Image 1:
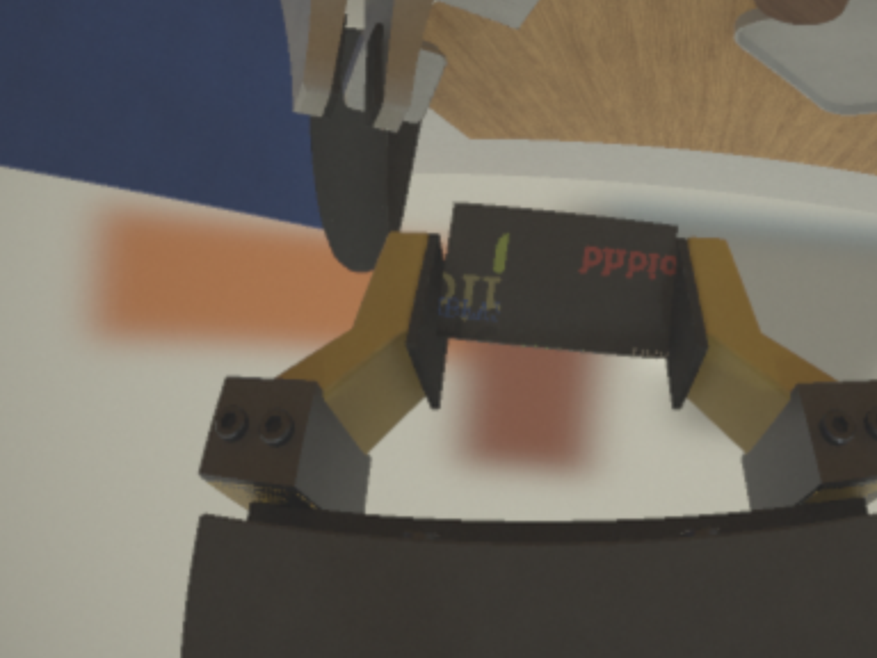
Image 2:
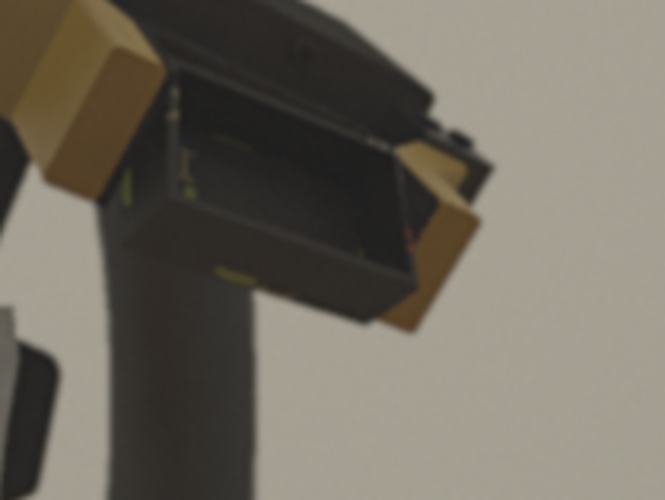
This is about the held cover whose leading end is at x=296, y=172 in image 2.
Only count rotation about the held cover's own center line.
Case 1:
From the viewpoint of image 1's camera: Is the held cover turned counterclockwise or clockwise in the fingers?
Clockwise
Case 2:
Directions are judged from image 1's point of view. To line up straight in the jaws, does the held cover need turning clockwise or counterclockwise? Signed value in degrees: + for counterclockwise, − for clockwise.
+5
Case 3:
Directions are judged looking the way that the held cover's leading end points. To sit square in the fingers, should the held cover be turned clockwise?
No
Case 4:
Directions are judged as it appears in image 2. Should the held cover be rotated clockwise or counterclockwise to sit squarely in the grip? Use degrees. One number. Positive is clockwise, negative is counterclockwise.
+5
